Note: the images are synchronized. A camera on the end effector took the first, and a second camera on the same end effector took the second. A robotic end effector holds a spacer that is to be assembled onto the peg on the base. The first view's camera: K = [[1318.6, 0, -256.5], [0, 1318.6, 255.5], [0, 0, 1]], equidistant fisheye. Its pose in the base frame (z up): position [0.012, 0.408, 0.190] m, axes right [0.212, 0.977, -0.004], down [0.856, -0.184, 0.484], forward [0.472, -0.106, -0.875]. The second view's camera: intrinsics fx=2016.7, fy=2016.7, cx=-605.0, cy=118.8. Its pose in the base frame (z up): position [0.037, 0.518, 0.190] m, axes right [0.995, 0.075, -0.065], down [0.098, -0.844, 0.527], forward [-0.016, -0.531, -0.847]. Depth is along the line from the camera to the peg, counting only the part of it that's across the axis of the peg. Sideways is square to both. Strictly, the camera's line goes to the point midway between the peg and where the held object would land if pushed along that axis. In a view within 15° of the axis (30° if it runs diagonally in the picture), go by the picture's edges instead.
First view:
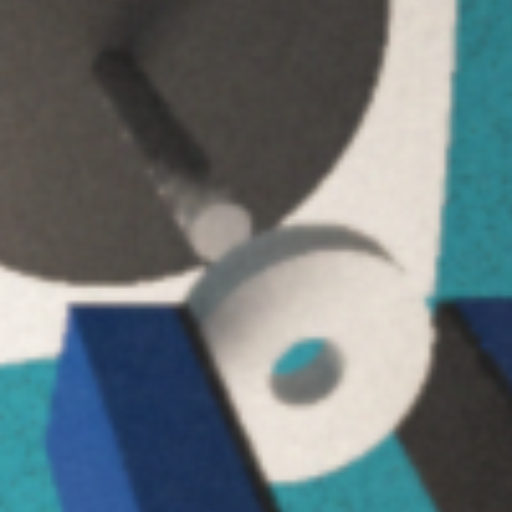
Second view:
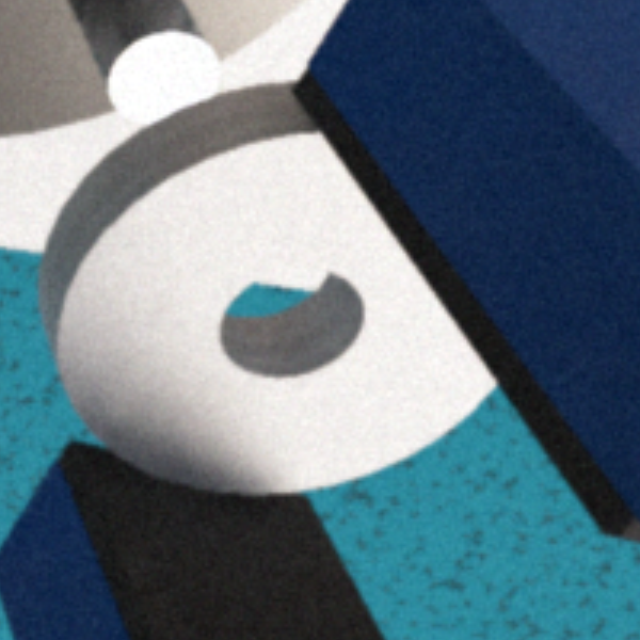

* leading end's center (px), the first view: (288, 339)
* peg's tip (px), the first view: (221, 232)
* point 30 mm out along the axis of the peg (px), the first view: (312, 378)
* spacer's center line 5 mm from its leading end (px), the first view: (304, 366)
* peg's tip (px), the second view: (163, 79)
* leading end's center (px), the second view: (261, 264)
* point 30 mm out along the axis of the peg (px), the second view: (293, 337)
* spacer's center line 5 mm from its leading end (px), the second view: (286, 313)
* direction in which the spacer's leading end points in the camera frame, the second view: [0.06, -0.53, 0.84]
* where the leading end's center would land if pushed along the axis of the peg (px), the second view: (167, 79)
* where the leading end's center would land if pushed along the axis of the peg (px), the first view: (222, 234)
